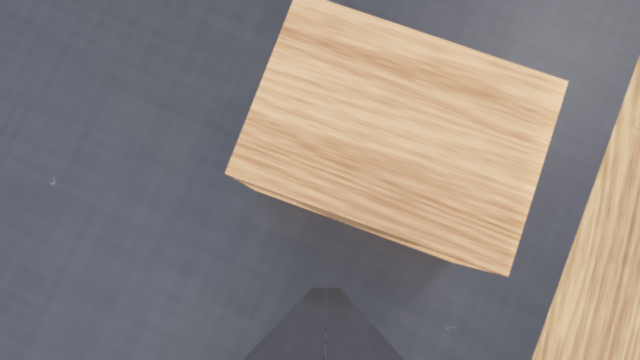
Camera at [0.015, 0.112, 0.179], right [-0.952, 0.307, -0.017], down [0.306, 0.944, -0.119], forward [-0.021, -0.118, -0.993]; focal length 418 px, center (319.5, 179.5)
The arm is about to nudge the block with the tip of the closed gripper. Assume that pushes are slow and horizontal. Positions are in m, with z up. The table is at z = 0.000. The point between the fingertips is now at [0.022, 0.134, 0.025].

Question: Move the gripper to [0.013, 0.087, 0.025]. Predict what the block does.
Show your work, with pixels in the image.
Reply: The push goes from [326, 296] to [311, 166].
In the image, it goes mostly up.
The center of mass is at [385, 145].
The push's line passes left of the center of mass.
Pushing up, left of the center of mass, turns it clockwise.
Answer: It slides, and turns clockwise by about 20° (seen from above).
